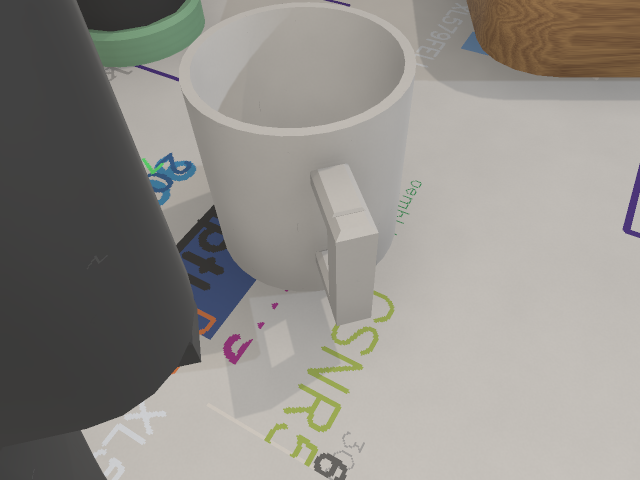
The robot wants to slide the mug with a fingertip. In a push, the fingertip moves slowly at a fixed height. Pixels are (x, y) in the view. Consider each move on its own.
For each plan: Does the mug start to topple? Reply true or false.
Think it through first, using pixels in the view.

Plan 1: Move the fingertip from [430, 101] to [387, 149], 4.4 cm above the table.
Center of mass: [308, 173]
The push is 4.4 cm up, and the edge of the base is 3.5 cm past the center of mass.
Tipping takes table friction over about 0.8, and most tables have less.
Answer: false

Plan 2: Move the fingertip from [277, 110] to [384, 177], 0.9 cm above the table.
Center of mass: [308, 173]
The push is 0.9 cm up, and the edge of the base is 3.2 cm past the center of mass.
Tipping takes table friction over about 3.6, and most tables have less.
Answer: false

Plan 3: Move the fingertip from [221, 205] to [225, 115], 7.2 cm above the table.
Center of mass: [308, 173]
The push is 7.2 cm up, and the edge of the base is 4.3 cm past the center of mass.
Tipping takes table friction over about 0.6, and most tables have less.
Answer: false

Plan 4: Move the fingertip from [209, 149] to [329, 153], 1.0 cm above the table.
Center of mass: [308, 173]
The push is 1.0 cm up, and the edge of the base is 3.3 cm past the center of mass.
Tipping takes table friction over about 3.3, and most tables have less.
Answer: false

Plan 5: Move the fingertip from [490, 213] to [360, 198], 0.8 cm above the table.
Center of mass: [308, 173]
The push is 0.8 cm up, and the edge of the base is 3.8 cm past the center of mass.
Tipping takes table friction over about 4.8, and most tables have less.
Answer: false
